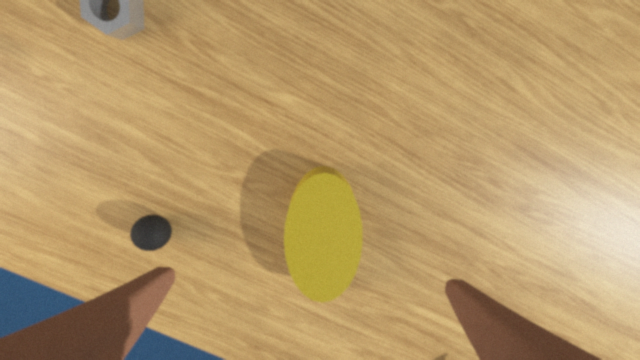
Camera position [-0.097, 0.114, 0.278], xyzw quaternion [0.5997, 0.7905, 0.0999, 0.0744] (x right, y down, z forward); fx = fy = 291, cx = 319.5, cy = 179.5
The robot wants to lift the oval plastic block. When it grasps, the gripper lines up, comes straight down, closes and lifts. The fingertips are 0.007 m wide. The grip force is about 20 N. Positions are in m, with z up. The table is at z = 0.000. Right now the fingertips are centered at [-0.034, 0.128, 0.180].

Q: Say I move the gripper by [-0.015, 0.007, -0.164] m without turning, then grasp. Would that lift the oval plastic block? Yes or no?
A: No

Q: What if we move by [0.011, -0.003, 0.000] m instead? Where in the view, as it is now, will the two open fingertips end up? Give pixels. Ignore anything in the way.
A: [162, 295] and [427, 306]

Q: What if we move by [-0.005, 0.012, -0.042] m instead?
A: [238, 226] and [436, 235]

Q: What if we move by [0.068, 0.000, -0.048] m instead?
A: [196, 327] and [369, 334]

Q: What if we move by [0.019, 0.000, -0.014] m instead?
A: [184, 292] and [416, 302]
